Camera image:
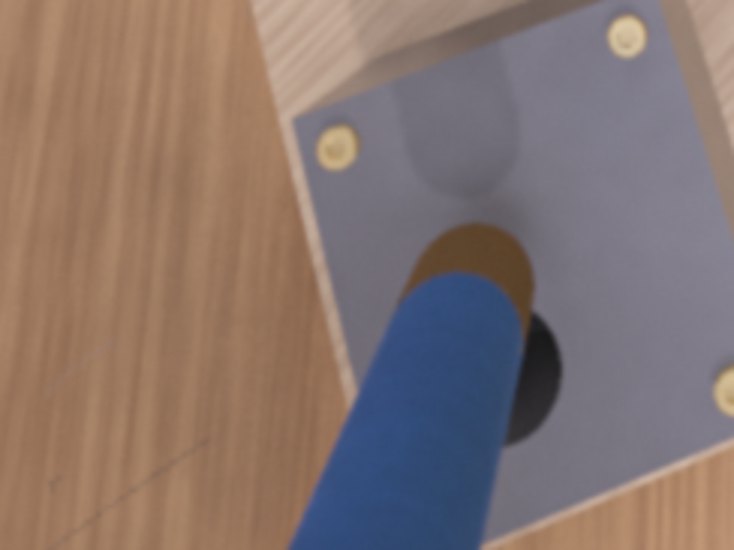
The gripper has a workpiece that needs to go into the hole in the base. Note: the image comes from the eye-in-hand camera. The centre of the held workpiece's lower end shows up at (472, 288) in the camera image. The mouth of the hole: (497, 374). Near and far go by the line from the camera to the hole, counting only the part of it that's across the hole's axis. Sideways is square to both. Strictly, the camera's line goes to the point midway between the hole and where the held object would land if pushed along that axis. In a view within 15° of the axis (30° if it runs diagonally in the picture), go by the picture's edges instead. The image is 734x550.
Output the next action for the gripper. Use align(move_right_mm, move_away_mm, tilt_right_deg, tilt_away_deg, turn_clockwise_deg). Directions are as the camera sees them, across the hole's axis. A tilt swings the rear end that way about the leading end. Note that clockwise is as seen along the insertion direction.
align(7.6, 13.5, -5, 0, 0)
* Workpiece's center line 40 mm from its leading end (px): (407, 488)
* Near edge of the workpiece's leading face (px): (498, 233)
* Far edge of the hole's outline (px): (465, 441)
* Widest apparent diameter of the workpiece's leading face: 122 px
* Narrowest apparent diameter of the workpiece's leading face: 107 px
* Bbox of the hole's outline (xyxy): [433, 301, 561, 448]
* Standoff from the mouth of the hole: 0.015 m
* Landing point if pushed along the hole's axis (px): (496, 243)
